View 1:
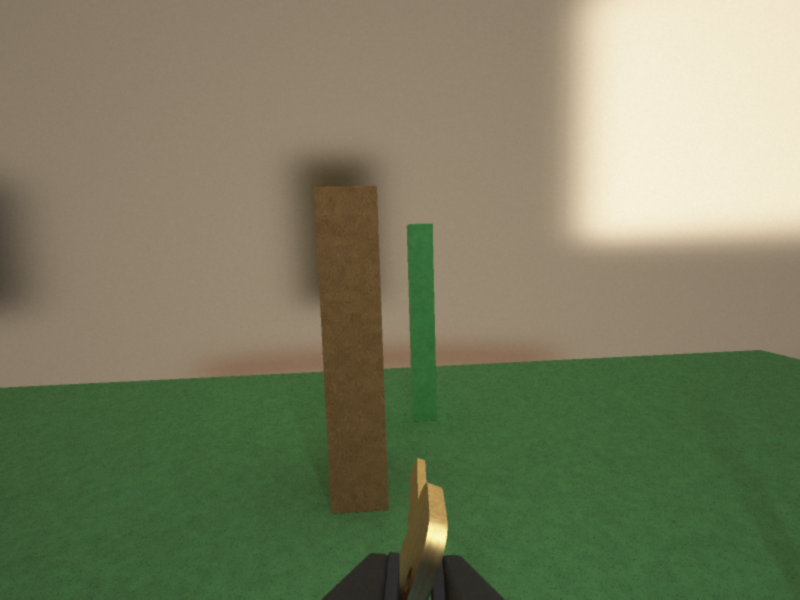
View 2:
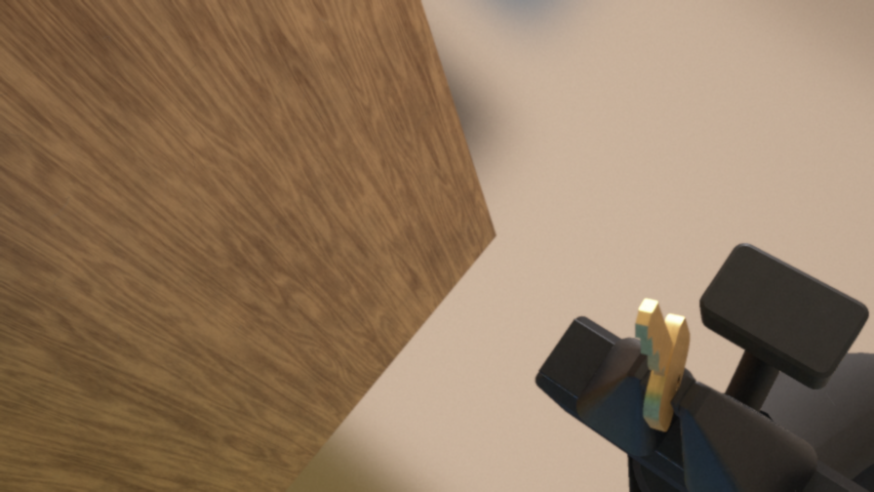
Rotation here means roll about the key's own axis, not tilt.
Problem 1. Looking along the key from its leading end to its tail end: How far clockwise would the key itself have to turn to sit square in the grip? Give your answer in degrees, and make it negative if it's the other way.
19
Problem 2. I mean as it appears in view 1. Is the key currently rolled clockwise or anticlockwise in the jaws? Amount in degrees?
Clockwise, 19 degrees
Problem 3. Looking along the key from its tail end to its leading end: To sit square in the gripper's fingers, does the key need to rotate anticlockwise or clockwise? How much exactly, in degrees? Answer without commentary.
Anticlockwise, 19 degrees
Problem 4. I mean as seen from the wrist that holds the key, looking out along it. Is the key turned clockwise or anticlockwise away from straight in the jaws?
Clockwise
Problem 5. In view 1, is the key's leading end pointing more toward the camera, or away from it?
Away
